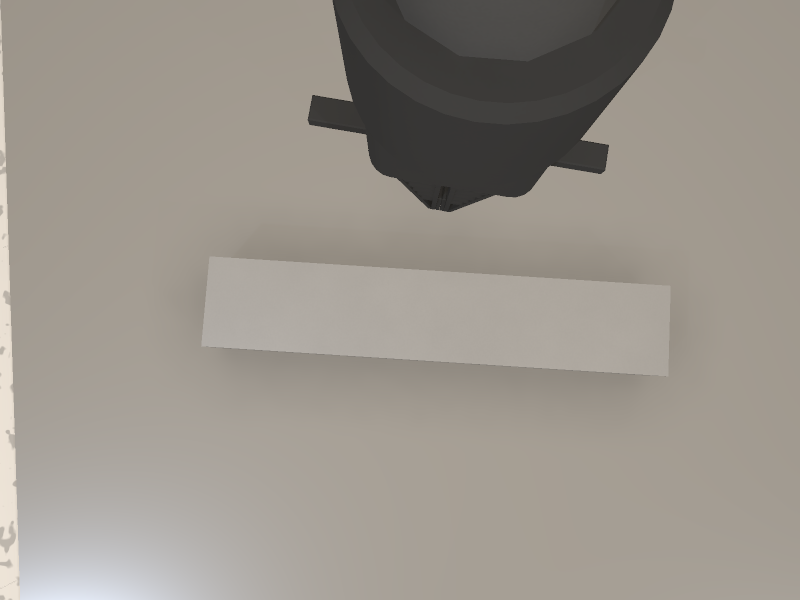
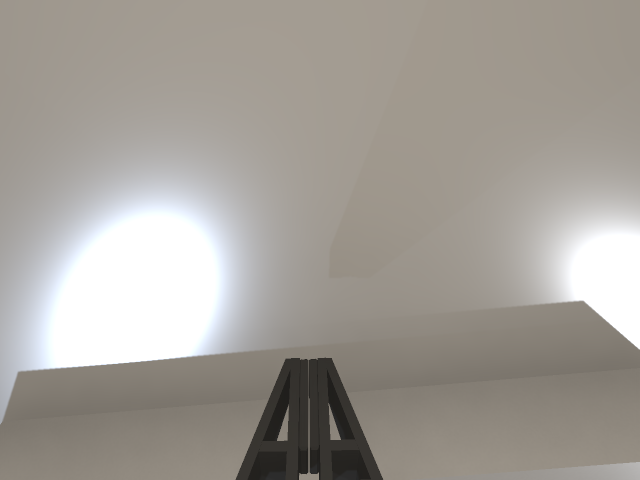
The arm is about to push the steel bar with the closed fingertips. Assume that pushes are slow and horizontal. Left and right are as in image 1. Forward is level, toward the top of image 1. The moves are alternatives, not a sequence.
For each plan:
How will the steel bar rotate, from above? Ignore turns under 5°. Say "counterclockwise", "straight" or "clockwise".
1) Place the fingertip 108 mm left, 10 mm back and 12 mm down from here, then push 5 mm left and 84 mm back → counterclockwise
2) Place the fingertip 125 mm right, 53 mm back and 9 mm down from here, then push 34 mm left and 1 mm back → straight
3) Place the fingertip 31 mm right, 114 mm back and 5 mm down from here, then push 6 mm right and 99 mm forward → counterclockwise
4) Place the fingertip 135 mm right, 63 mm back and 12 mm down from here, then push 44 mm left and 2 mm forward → straight
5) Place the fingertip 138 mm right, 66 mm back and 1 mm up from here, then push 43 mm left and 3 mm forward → straight
